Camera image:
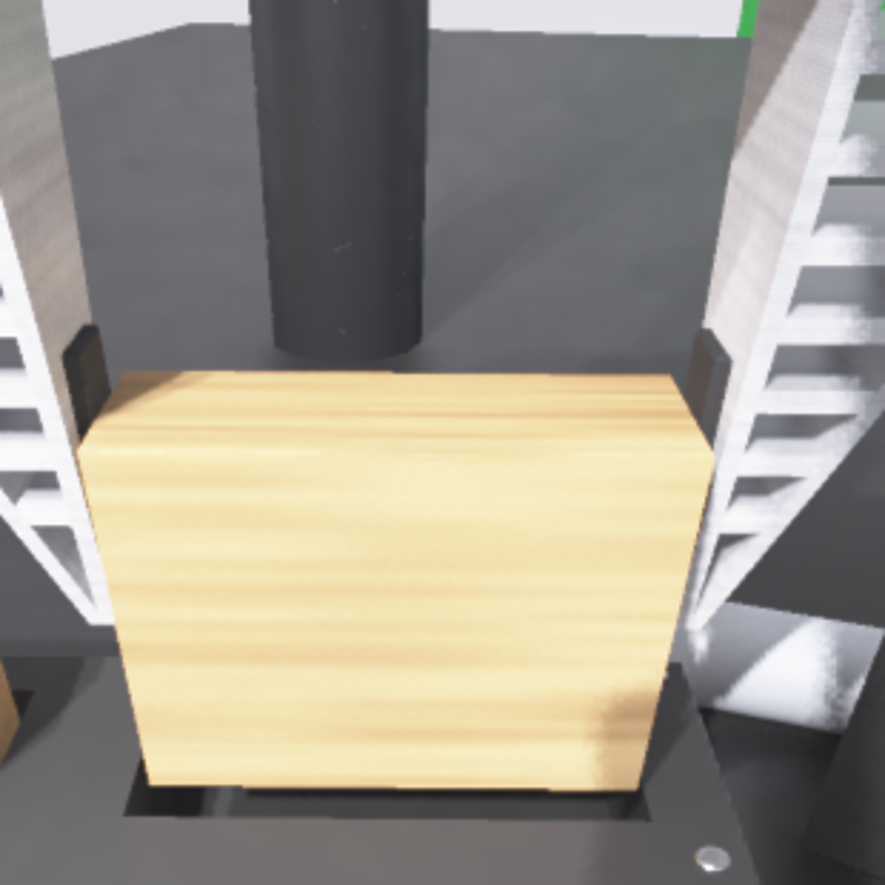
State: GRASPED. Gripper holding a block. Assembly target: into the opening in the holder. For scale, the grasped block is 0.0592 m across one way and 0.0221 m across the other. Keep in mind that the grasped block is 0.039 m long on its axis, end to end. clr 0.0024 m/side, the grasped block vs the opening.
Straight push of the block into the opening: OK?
Yes. It's lined up and straight, so slide it straight in.

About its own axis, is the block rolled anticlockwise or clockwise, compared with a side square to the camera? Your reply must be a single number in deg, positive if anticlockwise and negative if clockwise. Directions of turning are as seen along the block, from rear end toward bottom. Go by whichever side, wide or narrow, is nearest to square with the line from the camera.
0
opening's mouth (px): (388, 751)
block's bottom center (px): (394, 733)
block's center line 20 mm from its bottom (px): (395, 589)
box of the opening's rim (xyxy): [122, 691, 652, 821]
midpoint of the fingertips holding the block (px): (395, 607)
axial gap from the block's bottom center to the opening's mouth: 2.1 mm
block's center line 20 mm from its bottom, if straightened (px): (395, 589)
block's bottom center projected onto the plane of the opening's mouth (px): (394, 746)
